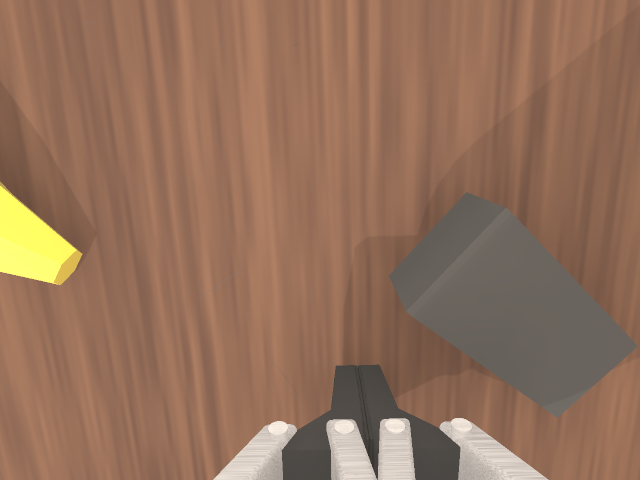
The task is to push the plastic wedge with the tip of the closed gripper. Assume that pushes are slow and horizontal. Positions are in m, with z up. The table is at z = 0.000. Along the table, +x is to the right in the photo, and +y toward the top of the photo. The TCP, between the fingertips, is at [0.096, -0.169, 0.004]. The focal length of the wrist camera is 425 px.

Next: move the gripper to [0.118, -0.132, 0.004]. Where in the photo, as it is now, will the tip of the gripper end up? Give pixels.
[438, 277]

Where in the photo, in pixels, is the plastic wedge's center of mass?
[502, 301]

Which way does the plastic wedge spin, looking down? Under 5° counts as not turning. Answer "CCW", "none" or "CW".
CW
